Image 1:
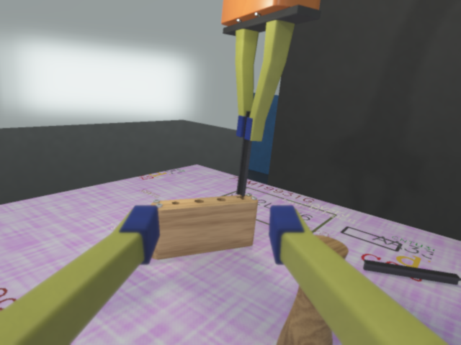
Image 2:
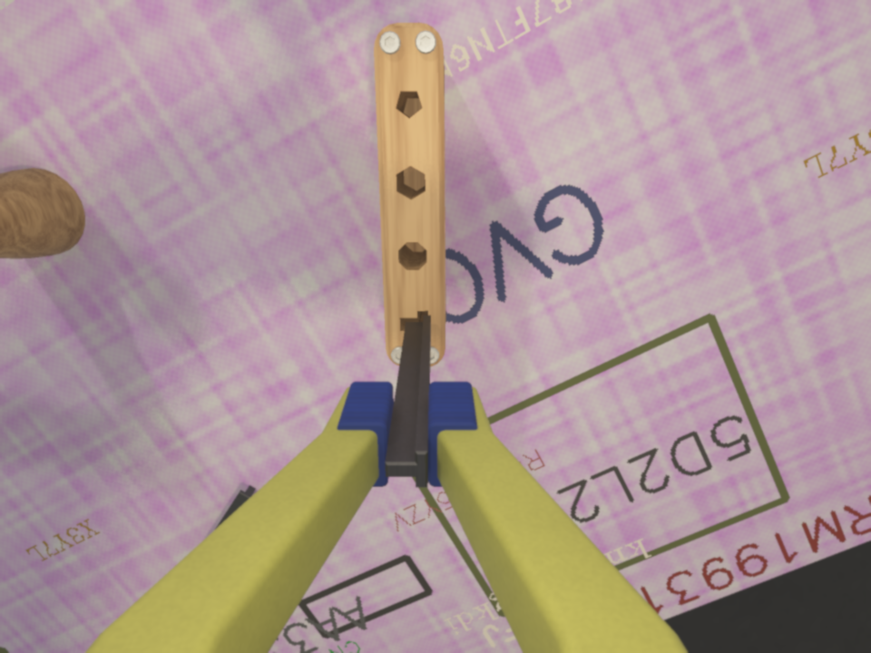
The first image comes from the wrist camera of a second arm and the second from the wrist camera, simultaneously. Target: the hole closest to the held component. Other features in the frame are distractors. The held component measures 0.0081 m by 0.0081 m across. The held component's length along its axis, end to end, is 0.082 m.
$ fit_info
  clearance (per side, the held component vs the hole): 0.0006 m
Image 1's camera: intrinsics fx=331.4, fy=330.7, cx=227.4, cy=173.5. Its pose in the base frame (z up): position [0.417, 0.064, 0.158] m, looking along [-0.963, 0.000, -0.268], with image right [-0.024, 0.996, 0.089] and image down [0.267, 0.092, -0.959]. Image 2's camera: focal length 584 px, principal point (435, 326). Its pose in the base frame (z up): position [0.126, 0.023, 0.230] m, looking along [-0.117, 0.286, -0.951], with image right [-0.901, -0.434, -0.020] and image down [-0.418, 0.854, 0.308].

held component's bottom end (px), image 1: (241, 195)
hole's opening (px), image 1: (242, 198)
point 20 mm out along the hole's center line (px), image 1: (244, 178)
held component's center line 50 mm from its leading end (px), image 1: (247, 145)
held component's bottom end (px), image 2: (418, 326)
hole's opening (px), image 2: (414, 324)
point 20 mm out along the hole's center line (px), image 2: (410, 345)
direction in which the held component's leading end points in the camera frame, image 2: [0.00, -0.34, 0.94]
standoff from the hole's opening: 2.4 mm
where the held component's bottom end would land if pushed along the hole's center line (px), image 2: (418, 324)
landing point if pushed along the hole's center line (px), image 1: (241, 197)

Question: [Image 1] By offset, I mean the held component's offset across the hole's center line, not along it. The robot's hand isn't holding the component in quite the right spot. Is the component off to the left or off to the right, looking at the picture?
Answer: It's off to the left.

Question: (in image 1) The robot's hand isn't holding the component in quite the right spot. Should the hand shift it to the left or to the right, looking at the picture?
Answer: It should shift it to the right.

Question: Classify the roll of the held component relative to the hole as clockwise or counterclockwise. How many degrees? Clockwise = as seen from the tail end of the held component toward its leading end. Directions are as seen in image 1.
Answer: clockwise, 1°

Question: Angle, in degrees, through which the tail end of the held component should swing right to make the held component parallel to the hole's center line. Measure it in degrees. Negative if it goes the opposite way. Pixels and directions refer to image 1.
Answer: -1

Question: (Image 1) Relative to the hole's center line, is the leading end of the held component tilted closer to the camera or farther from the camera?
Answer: closer

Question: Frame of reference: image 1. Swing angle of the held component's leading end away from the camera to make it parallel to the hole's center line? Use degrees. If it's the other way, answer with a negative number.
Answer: 2

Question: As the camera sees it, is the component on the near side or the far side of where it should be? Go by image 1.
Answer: the far side

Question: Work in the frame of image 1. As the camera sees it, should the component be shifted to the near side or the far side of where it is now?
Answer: the near side
